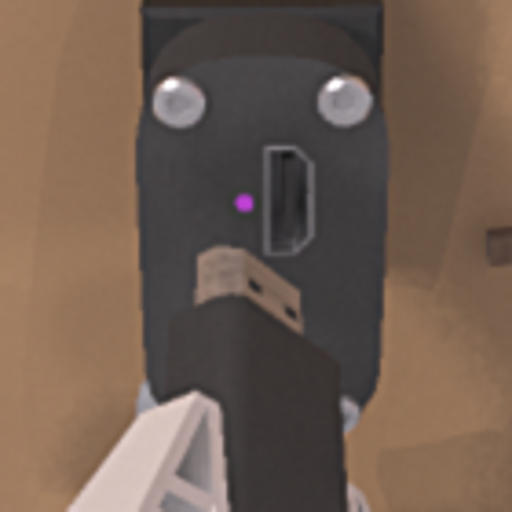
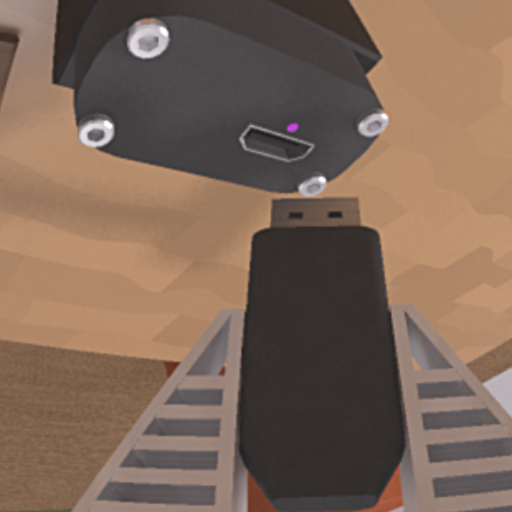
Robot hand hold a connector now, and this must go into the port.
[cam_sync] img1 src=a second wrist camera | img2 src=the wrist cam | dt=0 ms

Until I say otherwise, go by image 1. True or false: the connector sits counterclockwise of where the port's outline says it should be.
True.

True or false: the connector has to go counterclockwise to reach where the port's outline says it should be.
False.

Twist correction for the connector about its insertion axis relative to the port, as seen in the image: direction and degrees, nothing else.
clockwise 38°

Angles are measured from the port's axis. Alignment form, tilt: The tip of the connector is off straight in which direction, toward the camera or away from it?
The tip is off straight by 20° toward the camera.

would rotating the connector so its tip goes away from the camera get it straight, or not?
yes

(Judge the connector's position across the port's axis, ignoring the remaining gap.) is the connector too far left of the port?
yes
